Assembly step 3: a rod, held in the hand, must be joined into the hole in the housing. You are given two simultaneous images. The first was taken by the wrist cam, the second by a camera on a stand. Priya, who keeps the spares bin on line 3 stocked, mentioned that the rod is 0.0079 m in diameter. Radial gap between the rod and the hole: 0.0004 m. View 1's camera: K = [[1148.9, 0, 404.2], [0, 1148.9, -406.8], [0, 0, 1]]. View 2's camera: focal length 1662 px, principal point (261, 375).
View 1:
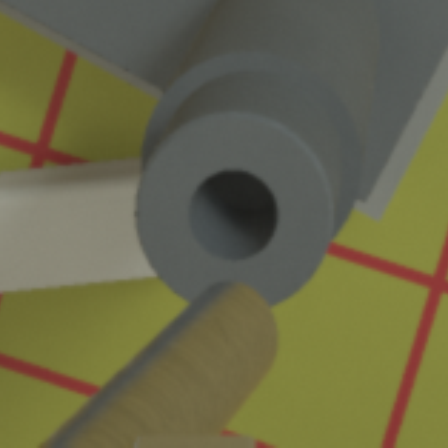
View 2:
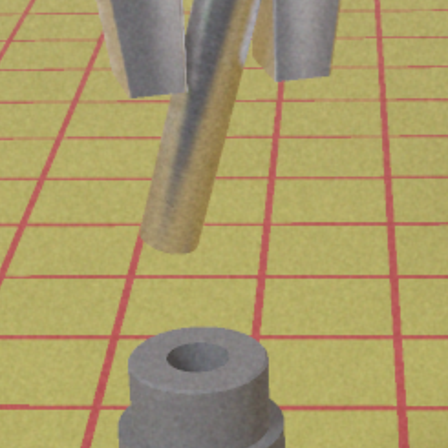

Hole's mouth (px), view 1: (233, 214)
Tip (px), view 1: (231, 335)
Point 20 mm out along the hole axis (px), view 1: (187, 348)
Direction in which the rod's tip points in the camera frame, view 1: [0.25, 0.18, 0.95]
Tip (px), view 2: (169, 237)
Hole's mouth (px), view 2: (198, 357)
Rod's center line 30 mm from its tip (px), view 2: (220, 27)
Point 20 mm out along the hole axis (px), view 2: (191, 221)
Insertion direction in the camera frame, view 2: [0.02, 0.88, 0.48]
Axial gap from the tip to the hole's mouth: 18 mm
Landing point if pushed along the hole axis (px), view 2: (175, 359)
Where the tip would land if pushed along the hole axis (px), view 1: (265, 216)

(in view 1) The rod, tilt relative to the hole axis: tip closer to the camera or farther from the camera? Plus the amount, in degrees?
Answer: Farther, 5°

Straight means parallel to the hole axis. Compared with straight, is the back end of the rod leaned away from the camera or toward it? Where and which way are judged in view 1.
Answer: Toward the camera

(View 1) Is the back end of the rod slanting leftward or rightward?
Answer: It slants leftward.

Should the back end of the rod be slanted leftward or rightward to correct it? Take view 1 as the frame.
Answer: It should be slanted rightward.

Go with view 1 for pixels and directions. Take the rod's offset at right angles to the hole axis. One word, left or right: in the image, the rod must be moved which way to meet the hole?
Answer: left

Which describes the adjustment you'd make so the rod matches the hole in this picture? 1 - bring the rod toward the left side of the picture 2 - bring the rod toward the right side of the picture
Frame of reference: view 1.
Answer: 1
